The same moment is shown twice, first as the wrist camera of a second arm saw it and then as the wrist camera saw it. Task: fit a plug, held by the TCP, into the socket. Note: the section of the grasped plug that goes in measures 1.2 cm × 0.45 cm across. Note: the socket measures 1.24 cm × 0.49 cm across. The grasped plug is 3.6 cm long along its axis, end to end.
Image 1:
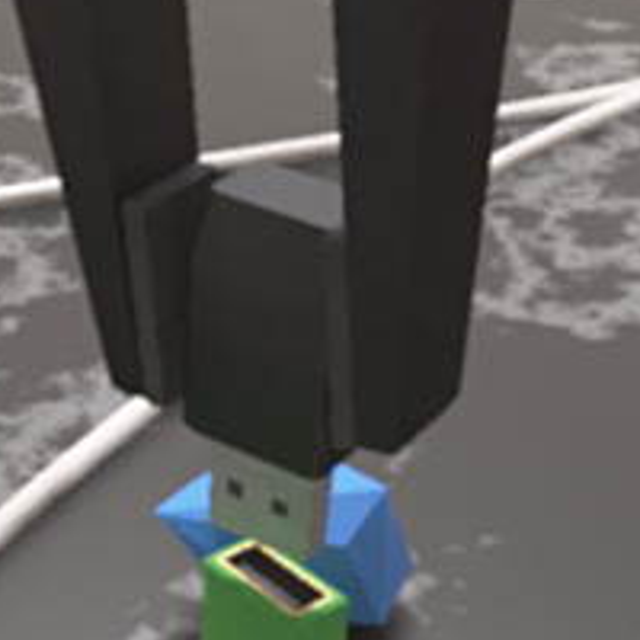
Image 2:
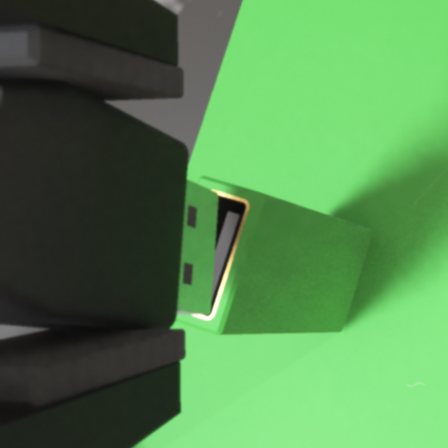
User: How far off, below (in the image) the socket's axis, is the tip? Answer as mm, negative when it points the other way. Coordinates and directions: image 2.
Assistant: +0.1
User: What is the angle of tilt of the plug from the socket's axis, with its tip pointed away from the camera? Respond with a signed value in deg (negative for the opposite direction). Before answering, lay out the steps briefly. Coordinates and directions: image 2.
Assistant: If it were straight, the plug would be seen about 27° from end-on
It's seen about 26° from end-on
Its tail end leans 27 - 26 = 1° towards the camera, so its tip points away from the camera
Answer: +1
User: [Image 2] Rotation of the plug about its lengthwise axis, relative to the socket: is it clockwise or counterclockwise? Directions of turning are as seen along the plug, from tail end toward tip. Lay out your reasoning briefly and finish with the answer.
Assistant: Across its tip, its midline runs from [189, 314] to [198, 192]
Matched to the socket, that would run from [172, 312] to [214, 194]
So it's rolled about 17° counterclockwise
Answer: counterclockwise
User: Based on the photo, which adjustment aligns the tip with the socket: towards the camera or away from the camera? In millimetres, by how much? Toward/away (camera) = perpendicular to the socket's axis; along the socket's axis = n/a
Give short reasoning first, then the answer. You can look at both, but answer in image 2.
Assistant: Image 2: tip at [193, 253], socket at [208, 253]
Image 1: tip at [265, 533], socket at [274, 577]
Let g be the gap along the axis, d the offset away from image 2's camera, and s the offset downward in image 2
s ≈ 0.1 mm
In image 2 it looks 1.4 mm out along the axis: 0.44 g + 0.9 d = 1.4
In image 1 it looks 4.5 mm out along the axis: 0.81 g + 0.45 d + 0.38 s = 4.5
Solving: g = 6.4 mm, d = -1.6 mm
Answer: away, 1.6 mm
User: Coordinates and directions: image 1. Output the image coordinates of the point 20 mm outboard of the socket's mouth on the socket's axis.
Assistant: [282, 411]
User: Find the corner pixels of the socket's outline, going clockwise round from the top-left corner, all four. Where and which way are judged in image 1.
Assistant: [220, 559], [255, 543], [330, 596], [295, 614]
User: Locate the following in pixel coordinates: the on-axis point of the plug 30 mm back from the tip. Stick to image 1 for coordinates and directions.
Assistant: [288, 262]
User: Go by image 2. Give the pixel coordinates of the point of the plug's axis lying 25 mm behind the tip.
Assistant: [43, 210]
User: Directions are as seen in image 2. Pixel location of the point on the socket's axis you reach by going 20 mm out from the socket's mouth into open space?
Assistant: [102, 237]
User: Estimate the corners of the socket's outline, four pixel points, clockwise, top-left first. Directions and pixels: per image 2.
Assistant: [206, 191], [247, 203], [210, 318], [169, 304]
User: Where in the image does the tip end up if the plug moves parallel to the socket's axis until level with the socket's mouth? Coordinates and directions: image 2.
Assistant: [222, 257]
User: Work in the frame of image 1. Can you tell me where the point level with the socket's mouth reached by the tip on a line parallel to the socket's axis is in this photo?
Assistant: [263, 583]
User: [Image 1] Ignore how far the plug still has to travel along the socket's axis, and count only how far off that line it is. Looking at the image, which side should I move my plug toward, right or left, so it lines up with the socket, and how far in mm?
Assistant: Right, 1.1 mm
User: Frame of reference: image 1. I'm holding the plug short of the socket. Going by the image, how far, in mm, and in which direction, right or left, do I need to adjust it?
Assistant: 1.1 mm, right
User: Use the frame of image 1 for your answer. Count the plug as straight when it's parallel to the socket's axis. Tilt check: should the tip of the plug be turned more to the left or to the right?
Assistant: right
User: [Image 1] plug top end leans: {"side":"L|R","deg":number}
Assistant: {"side":"R","deg":2}
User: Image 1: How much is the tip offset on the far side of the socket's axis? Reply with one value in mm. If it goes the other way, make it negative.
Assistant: -1.1
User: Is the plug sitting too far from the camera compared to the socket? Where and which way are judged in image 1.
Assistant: No
